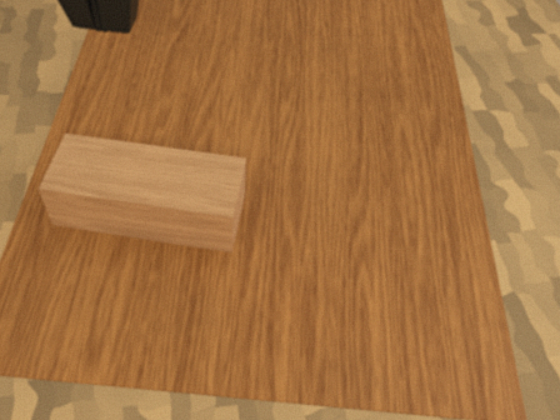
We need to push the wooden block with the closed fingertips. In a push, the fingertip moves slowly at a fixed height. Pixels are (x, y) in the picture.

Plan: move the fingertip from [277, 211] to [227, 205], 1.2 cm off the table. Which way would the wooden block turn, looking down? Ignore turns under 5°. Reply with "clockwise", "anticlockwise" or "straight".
straight
